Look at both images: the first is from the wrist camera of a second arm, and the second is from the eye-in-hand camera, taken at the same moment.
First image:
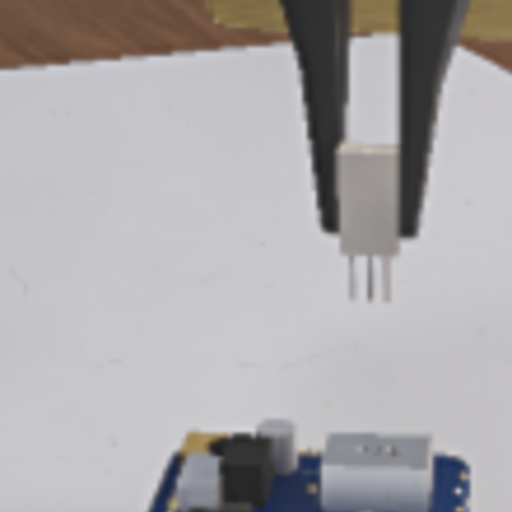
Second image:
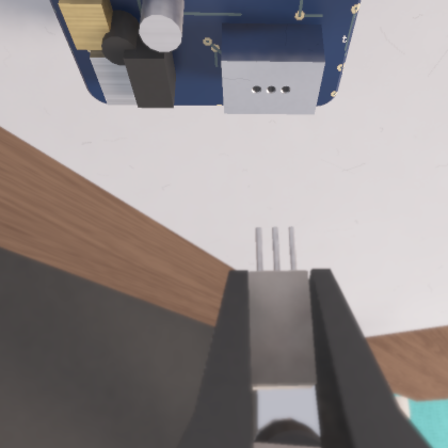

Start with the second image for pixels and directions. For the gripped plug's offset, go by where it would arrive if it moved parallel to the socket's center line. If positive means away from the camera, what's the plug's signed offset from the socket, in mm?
+1.2 mm
